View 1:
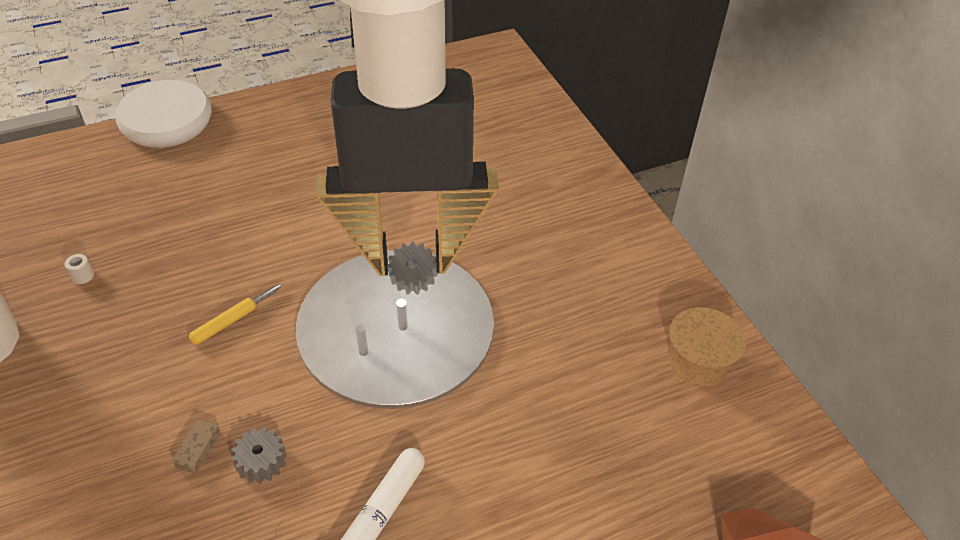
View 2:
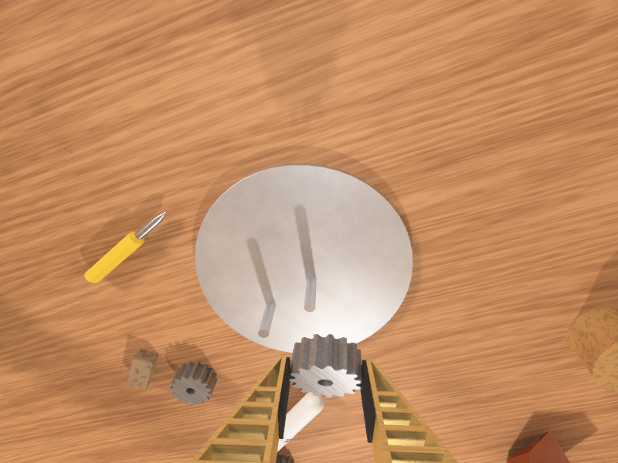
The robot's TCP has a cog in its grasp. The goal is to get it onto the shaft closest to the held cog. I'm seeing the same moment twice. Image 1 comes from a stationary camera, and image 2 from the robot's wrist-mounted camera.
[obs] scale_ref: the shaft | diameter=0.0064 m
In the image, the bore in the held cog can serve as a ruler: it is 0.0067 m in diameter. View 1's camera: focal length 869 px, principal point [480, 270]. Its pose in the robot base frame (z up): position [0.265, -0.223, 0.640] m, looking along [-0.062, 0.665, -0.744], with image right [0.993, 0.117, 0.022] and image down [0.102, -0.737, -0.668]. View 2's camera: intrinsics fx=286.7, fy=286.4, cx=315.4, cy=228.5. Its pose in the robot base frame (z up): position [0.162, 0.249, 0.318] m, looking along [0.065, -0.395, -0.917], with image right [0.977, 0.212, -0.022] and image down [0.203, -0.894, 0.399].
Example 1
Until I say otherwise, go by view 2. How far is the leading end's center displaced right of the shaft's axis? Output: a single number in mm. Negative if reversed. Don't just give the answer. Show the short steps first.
Leading end at [326, 351], shaft at [309, 307]
Gap along the axis ≈ 30.6 mm
Pushed straight on, it lands at [326, 308]
Its miss has a component of 16.4 px right
Scale that way ≈ 1.78 px/mm
Offset = 16.4 / 1.78 = 9.2 mm
=> +9.2

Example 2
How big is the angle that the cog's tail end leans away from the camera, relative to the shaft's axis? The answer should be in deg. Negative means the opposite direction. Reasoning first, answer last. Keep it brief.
If it were straight, the cog would be seen about 47° from end-on
It's seen about 63° from end-on
Its tail end leans 63 - 47 = 16° farther from the camera, so its leading end points closer to the camera
=> +16
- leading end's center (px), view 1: [413, 272]
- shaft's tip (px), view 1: [401, 302]
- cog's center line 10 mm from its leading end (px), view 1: [412, 266]
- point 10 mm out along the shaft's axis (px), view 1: [400, 293]
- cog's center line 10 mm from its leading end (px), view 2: [325, 374]
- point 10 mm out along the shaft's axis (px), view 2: [308, 319]
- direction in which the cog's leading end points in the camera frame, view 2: [0.07, -0.64, 0.76]
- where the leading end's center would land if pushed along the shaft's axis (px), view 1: [415, 302]
